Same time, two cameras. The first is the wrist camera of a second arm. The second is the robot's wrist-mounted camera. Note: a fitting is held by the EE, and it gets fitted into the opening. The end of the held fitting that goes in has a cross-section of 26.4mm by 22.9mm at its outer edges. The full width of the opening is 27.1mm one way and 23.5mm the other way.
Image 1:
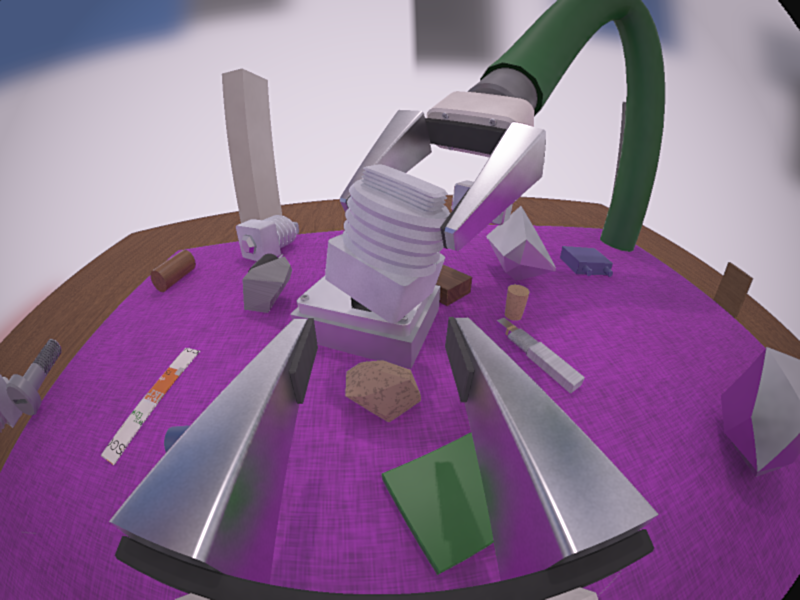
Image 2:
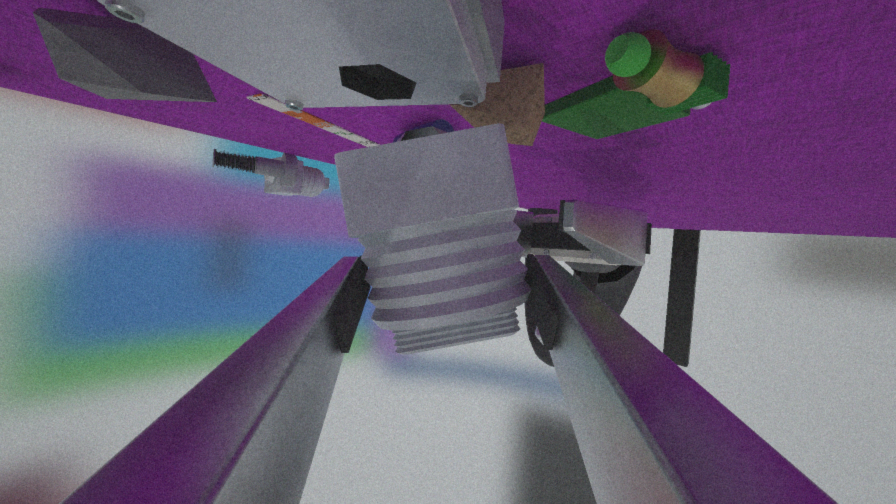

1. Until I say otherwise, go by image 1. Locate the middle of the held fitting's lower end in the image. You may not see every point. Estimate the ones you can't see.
(377, 294)

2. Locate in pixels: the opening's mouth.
(368, 300)

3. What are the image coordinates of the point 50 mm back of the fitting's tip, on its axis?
(395, 218)

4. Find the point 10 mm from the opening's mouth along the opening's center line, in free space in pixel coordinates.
(367, 287)

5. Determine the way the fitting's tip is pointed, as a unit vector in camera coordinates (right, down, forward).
[-0.20, 0.75, 0.63]

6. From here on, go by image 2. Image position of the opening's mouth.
(378, 84)

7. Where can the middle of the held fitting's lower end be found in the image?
(421, 136)

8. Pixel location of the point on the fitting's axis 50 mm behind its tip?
(447, 275)

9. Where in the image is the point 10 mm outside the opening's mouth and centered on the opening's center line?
(375, 114)

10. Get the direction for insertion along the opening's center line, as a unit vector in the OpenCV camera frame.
[0.08, -1.00, -0.01]

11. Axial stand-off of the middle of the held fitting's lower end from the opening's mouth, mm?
14 mm

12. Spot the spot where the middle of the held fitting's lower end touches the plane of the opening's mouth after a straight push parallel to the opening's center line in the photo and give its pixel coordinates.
(424, 97)

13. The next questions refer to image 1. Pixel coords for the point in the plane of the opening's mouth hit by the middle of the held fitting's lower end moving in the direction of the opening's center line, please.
(378, 313)

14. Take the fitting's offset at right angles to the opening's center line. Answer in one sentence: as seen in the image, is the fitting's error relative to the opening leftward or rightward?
Its error is rightward.

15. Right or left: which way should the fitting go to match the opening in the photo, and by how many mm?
Left, 6 mm

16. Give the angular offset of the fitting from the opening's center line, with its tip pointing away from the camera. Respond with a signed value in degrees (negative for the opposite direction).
9

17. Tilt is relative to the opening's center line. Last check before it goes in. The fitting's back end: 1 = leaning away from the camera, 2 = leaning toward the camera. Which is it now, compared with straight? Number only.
2

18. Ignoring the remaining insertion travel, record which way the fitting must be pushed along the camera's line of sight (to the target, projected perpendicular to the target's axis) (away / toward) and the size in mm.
Away, 15 mm

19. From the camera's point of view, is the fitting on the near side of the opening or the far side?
The near side.

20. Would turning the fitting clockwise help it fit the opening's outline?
No.

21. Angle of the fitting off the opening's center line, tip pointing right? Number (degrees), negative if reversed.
-12

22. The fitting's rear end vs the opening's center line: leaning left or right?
Right

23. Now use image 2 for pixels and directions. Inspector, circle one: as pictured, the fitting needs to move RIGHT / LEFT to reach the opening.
Left

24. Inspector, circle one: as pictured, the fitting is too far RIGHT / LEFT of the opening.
Right
